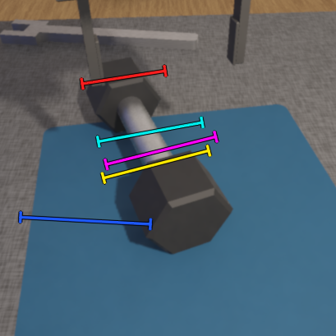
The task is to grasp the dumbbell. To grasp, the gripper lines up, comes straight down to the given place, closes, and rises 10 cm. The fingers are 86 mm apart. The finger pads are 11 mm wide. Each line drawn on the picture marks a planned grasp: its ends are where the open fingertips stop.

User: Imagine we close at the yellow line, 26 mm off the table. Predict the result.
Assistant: It swings in the fingers, since they grip too far from its center of mass.
